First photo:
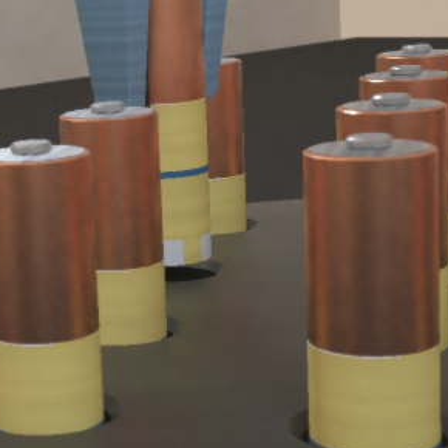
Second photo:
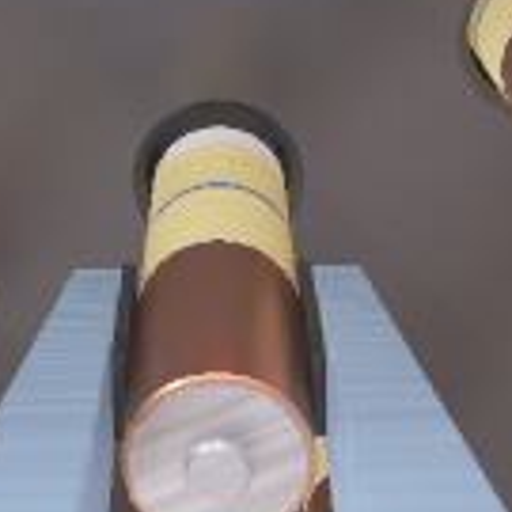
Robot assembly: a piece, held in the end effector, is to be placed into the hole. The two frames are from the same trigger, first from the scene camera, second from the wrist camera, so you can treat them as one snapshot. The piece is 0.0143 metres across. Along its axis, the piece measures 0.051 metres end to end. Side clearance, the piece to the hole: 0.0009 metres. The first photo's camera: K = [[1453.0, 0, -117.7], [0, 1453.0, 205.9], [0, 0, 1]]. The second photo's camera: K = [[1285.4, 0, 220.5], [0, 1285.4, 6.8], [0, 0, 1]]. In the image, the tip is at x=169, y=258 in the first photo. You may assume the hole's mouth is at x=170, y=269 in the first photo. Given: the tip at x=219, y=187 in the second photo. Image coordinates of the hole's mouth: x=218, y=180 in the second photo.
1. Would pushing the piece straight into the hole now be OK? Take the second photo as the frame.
Yes. It's lined up and straight, so guide it straight in.
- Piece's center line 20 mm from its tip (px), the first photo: x=164, y=144
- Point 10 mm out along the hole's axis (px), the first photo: x=167, y=212
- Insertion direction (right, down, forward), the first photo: [0.07, 0.98, 0.17]
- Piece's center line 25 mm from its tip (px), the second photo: x=218, y=297
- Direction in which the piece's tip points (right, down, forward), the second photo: [0.00, -0.26, 0.96]
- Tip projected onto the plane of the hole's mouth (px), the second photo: x=219, y=180
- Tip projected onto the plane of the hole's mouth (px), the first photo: x=170, y=269
